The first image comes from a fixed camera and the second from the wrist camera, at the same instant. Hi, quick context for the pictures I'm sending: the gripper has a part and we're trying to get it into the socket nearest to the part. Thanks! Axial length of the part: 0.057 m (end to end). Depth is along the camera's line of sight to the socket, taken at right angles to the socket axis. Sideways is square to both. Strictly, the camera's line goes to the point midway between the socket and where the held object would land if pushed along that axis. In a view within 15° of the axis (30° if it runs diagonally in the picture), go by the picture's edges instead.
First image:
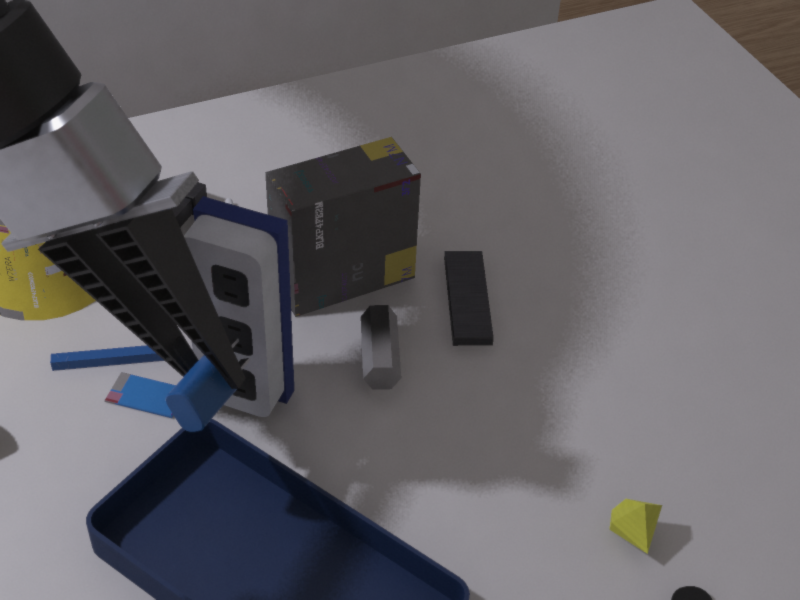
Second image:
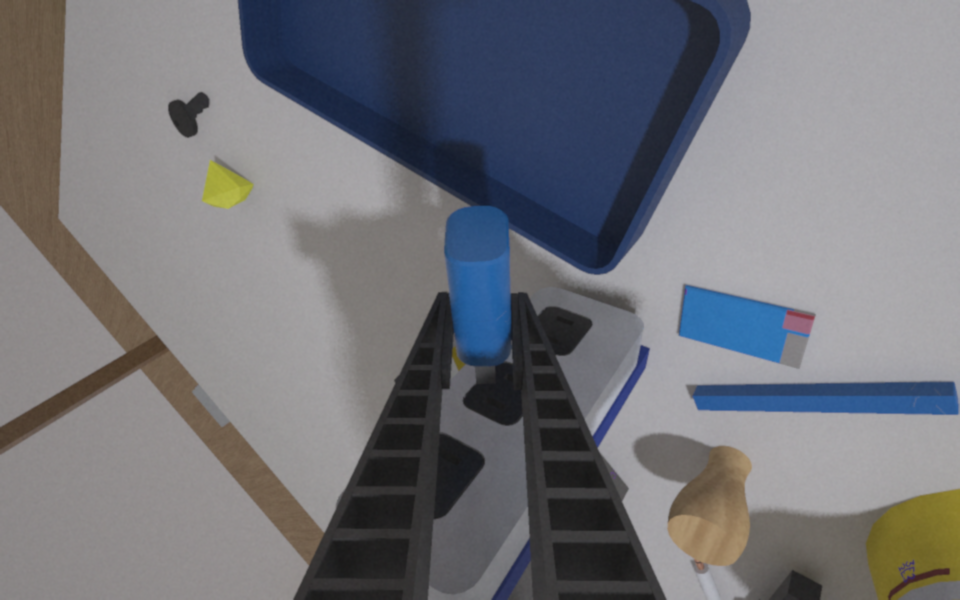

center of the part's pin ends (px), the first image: (240, 349)
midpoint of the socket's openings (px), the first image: (234, 336)
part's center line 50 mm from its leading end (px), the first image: (191, 405)
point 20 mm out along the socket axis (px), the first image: (218, 361)
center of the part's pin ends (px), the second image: (485, 366)
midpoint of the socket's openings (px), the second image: (504, 391)
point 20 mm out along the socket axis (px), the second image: (505, 346)
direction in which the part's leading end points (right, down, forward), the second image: [0.05, 0.70, 0.71]
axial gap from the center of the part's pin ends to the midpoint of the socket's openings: 8 mm
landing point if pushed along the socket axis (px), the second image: (486, 383)
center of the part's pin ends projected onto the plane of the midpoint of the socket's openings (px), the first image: (246, 339)
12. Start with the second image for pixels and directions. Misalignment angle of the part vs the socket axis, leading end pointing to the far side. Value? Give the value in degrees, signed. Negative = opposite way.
9
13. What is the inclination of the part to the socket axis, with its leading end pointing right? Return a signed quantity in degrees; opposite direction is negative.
2
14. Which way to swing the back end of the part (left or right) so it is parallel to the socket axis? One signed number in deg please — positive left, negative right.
-2
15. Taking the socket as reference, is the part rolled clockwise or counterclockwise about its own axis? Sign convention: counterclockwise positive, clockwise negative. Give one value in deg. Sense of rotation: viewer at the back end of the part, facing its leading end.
33
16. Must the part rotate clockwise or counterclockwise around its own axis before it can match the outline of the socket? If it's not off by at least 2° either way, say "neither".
clockwise
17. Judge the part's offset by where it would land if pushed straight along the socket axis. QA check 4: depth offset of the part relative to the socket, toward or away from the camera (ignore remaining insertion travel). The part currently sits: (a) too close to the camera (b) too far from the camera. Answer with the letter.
b
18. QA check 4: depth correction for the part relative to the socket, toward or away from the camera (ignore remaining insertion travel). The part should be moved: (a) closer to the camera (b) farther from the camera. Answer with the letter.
a
